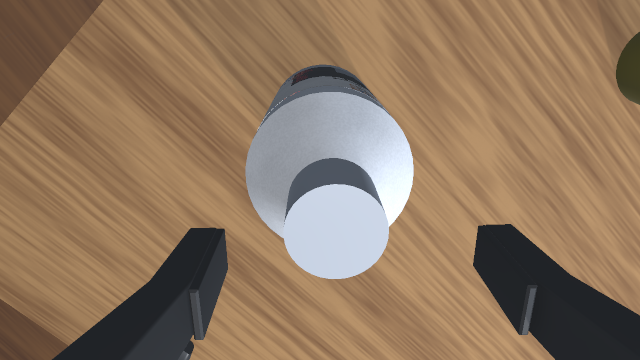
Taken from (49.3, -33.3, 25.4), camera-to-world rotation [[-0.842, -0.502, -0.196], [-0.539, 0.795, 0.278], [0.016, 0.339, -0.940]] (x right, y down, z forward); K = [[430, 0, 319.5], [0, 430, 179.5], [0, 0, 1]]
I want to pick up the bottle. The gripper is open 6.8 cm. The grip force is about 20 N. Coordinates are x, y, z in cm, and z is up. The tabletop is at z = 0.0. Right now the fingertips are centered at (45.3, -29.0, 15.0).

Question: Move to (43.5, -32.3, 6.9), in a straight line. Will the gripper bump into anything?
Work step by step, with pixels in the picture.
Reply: Path of the gripper's tip: (351, 246) to (412, 119)
Height above the table: 15.0 cm to 6.9 cm
After 3.1 cm, a finger hits the bottle at (275, 194).
Answer: Yes.
